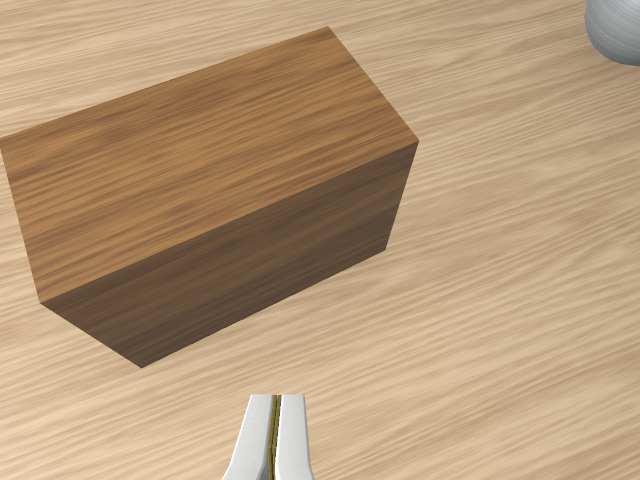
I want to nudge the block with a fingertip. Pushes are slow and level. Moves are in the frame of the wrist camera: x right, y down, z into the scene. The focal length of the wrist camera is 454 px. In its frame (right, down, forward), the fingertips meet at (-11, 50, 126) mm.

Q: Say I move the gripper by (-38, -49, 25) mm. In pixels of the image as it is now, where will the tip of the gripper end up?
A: (170, 242)

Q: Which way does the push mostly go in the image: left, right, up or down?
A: up

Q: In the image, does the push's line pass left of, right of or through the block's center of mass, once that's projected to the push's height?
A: Left of it

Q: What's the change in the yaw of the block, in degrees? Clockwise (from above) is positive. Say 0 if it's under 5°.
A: 23
